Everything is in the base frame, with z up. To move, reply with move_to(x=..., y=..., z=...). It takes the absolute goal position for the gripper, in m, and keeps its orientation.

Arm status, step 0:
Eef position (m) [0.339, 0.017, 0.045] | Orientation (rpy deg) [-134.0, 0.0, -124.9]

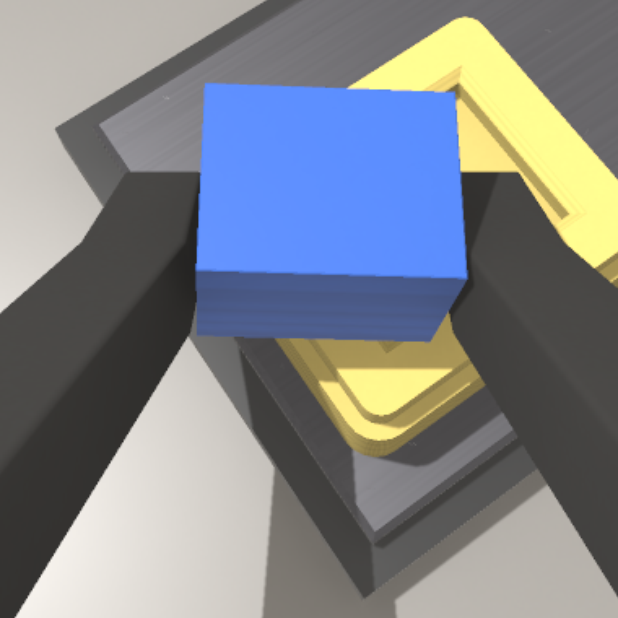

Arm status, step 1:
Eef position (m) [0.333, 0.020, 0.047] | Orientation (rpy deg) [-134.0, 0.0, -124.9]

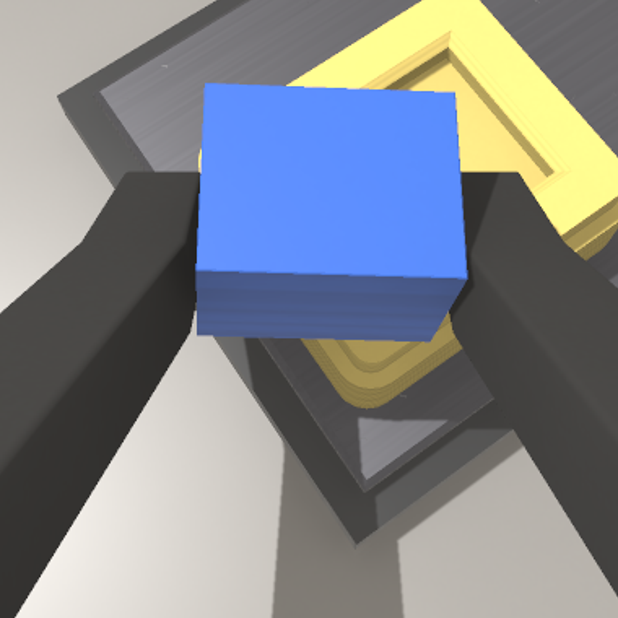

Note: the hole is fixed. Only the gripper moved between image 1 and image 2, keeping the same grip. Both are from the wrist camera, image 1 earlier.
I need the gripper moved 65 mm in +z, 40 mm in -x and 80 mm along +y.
move_to(x=0.293, y=0.100, z=0.112)
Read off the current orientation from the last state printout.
[-134.0, 0.0, -124.9]
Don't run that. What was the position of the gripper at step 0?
[0.339, 0.017, 0.045]
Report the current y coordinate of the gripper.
0.020 m
